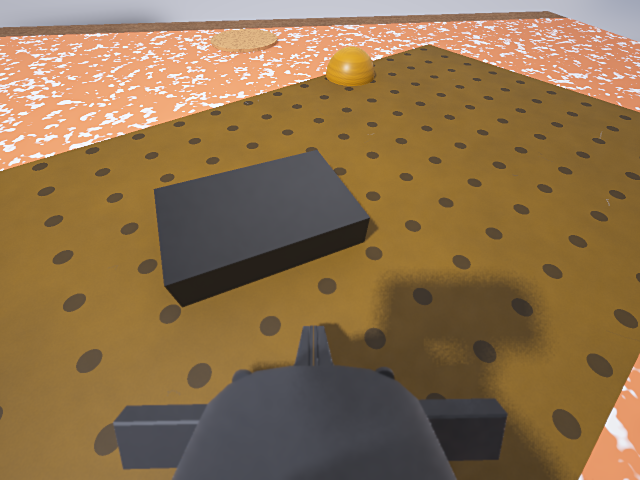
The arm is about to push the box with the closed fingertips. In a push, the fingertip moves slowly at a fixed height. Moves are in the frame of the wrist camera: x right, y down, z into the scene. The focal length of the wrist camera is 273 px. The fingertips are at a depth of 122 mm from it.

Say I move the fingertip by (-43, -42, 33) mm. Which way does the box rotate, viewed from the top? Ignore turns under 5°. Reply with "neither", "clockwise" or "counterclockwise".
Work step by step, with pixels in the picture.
The push goes from (313, 329) to (239, 236).
In the picture, it goes mostly up.
The center of mass is at (260, 216). Projected to the push's height, it's at (259, 212).
The push's line passes left of the center of mass.
Pushing up, left of the center of mass, turns it clockwise.
Answer: clockwise

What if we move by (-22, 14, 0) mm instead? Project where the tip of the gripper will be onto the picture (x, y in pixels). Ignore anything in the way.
(264, 360)

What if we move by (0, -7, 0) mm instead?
(313, 314)

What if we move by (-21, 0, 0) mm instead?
(267, 329)
